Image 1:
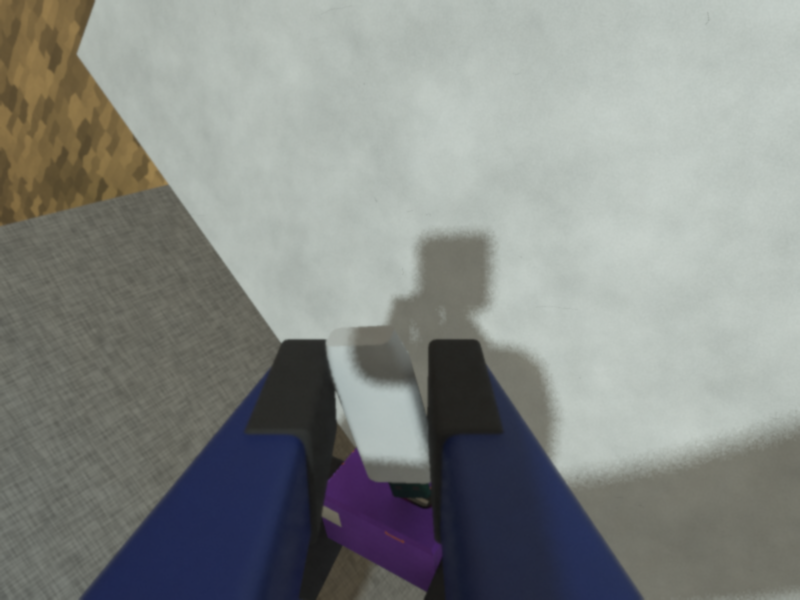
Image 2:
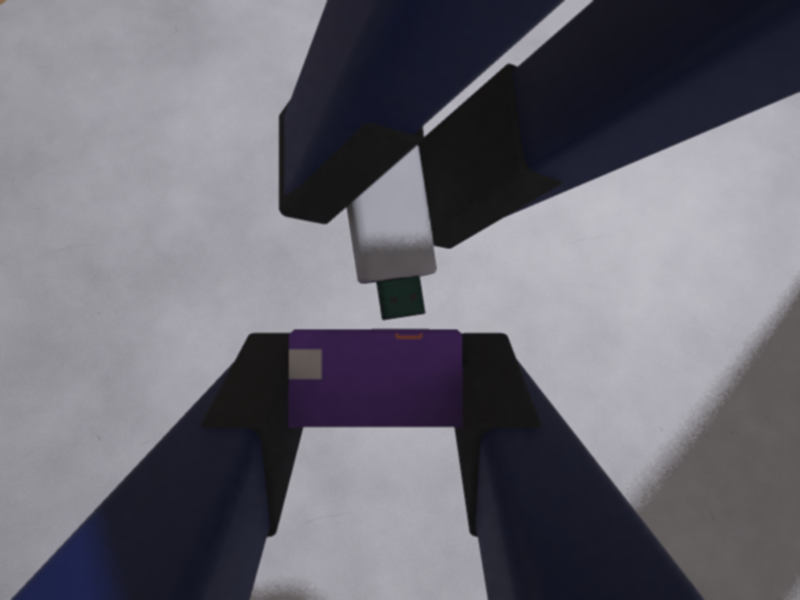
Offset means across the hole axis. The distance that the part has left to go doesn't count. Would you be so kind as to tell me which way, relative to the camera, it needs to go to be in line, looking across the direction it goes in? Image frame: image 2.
Away from the camera
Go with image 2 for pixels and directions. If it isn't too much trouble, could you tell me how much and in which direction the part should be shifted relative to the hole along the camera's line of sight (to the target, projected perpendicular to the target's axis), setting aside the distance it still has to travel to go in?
1.4 mm away from the camera
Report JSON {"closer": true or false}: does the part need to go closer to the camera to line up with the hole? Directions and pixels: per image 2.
{"closer": false}
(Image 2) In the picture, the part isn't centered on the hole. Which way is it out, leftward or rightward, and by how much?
Rightward, 0.7 mm
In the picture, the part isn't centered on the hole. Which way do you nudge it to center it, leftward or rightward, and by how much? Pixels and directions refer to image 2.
Leftward, 0.7 mm
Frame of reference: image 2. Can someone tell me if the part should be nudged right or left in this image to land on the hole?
It should be nudged left.
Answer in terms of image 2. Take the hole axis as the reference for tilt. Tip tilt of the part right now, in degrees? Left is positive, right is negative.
-9°
